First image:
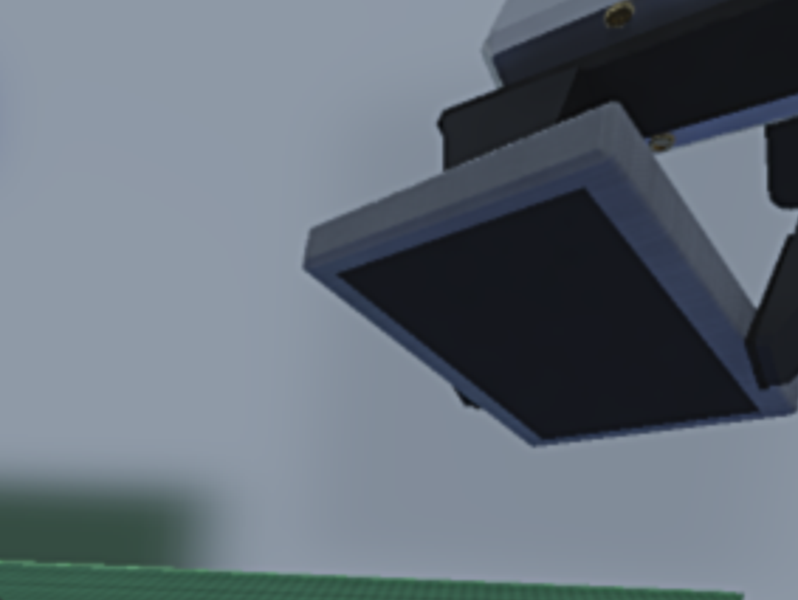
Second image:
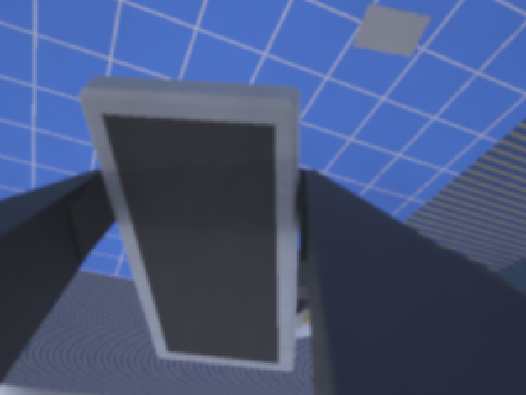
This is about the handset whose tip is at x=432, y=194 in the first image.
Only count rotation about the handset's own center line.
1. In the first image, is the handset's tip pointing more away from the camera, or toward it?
toward
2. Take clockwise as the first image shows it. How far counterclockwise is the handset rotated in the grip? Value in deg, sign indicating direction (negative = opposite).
6.7
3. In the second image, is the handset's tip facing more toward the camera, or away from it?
away
